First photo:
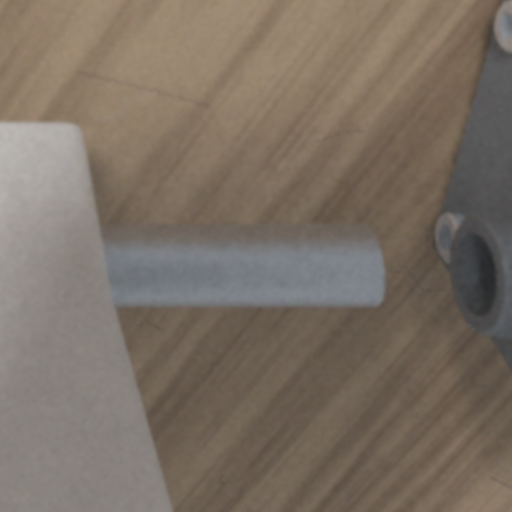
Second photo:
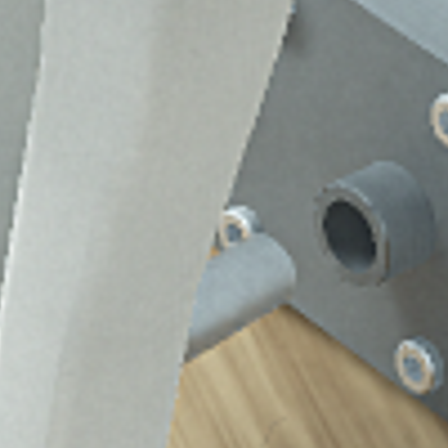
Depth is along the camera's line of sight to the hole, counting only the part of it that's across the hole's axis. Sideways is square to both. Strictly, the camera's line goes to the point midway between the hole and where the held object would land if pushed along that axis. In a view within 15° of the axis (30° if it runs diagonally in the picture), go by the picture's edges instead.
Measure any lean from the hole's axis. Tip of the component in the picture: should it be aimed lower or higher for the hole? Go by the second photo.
lower
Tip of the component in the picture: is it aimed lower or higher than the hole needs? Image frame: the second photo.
higher
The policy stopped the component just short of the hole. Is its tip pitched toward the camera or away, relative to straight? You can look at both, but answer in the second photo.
Its tip is pitched away from the camera.
